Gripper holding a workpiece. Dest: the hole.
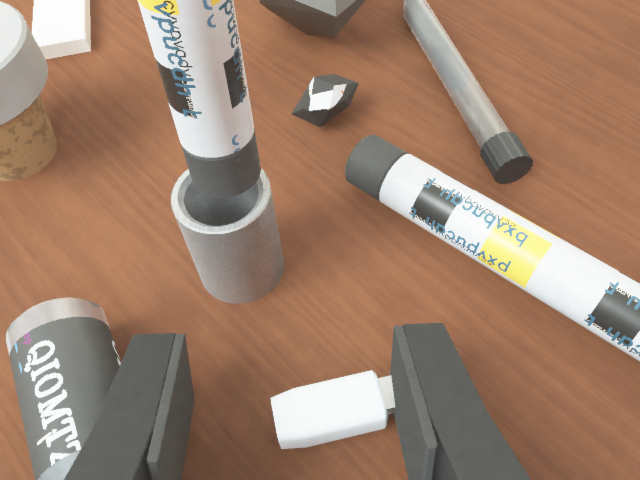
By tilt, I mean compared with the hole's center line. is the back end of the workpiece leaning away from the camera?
yes
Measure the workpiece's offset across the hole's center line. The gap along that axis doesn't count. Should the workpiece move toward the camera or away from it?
toward
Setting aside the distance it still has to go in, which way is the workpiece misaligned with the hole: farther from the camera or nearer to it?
Farther
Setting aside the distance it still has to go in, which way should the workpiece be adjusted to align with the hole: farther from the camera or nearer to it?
Nearer
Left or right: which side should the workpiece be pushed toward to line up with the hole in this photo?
left
